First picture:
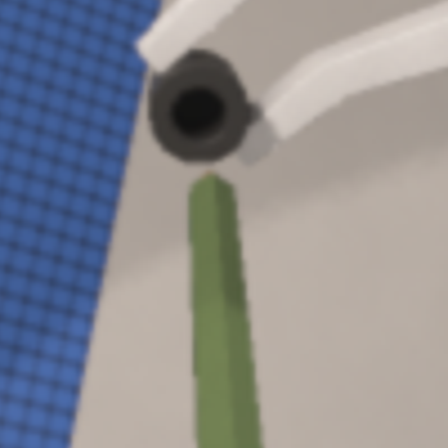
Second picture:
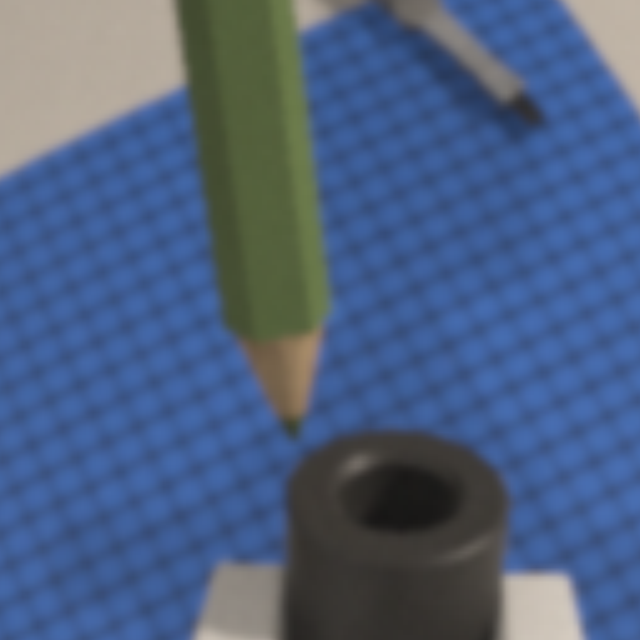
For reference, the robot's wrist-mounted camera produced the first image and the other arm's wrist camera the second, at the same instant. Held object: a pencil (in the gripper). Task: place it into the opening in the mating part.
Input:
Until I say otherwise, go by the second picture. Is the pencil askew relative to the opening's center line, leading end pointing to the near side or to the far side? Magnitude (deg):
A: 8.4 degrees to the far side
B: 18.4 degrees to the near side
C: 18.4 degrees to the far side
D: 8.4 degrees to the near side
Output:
D

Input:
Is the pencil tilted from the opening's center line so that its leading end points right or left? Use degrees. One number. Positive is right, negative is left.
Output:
7.4

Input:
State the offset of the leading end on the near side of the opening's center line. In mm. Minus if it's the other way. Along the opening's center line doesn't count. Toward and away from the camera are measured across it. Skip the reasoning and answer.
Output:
-5.3

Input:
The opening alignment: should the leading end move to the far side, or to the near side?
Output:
near side

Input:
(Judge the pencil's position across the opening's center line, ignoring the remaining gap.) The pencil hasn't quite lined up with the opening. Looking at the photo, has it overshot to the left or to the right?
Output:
It has overshot to the left.

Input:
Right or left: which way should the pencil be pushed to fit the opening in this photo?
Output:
It should be pushed to the right.

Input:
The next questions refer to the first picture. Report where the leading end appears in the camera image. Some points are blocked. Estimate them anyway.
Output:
(209, 171)

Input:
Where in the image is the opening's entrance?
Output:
(200, 115)

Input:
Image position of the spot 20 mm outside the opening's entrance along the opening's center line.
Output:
(205, 138)

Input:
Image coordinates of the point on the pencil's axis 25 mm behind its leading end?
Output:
(214, 239)

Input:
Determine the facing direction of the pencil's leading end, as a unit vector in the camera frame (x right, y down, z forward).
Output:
[-0.04, -0.64, 0.77]

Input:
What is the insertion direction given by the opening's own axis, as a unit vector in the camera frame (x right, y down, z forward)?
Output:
[-0.06, -0.48, 0.87]

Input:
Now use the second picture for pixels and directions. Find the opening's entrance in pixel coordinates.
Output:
(397, 490)

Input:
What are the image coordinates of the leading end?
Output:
(294, 439)

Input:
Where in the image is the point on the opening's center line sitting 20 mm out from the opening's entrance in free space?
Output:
(410, 247)

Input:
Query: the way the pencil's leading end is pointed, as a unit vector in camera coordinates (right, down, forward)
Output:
[0.10, 0.87, 0.49]

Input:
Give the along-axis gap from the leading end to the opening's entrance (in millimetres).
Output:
0.6 mm

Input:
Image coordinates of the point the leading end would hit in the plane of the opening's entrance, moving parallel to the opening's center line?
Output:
(294, 445)

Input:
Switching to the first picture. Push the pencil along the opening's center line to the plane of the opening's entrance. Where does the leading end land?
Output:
(209, 170)

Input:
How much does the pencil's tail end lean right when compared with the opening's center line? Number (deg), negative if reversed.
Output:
-1.0
